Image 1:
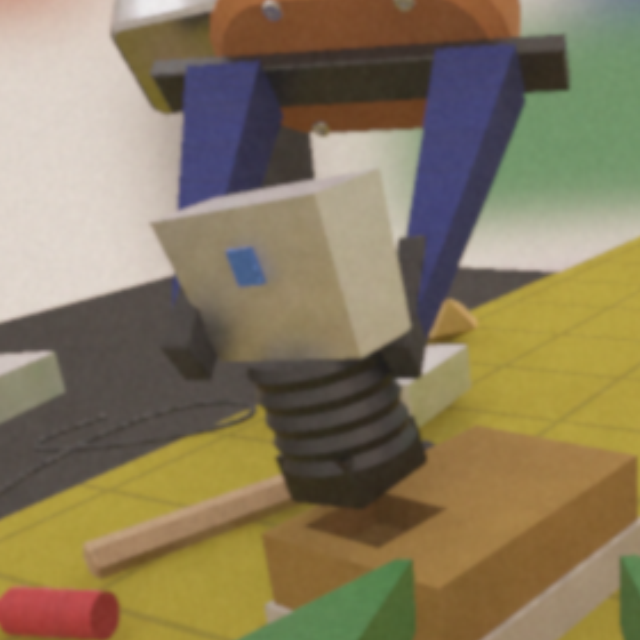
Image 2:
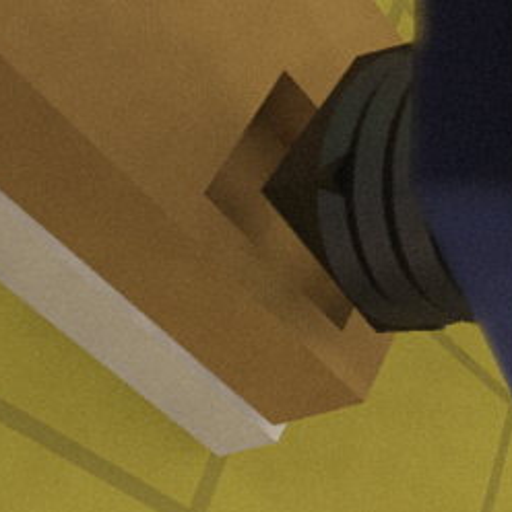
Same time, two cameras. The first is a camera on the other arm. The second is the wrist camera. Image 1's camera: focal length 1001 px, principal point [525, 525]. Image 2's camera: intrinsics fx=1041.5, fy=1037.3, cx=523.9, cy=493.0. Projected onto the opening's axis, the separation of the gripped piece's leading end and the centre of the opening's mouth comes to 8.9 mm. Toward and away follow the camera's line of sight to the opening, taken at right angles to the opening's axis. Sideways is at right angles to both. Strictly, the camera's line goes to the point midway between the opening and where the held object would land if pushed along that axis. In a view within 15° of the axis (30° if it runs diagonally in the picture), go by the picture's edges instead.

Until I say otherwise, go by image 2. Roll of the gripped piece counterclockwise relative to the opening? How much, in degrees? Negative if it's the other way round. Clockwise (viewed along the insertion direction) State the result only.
0
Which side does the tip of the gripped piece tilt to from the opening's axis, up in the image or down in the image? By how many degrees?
Up, 10 degrees
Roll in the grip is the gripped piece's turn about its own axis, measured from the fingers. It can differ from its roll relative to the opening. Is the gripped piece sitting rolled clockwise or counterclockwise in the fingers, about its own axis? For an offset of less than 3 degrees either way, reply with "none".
Clockwise
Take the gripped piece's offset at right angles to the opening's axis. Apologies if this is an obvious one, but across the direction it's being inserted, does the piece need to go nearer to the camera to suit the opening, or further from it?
further
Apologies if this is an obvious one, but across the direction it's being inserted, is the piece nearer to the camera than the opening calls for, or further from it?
nearer
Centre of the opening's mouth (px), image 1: [375, 517]
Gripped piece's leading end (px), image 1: [361, 483]
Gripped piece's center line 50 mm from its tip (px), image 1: [288, 279]
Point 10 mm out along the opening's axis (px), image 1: [370, 479]
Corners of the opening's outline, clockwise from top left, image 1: [302, 526], [373, 489], [447, 508], [378, 548]
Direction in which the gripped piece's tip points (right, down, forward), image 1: [0.24, 0.86, 0.44]
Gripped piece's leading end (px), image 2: [360, 198]
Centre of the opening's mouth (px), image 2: [313, 201]
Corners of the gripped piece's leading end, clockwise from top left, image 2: [350, 64], [443, 204], [370, 326], [259, 190]
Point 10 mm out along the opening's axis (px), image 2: [366, 177]
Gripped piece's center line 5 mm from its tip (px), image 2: [389, 194]
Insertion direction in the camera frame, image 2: [-0.79, 0.13, 0.61]
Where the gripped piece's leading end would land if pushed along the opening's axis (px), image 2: [313, 218]
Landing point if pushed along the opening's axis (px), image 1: [366, 517]
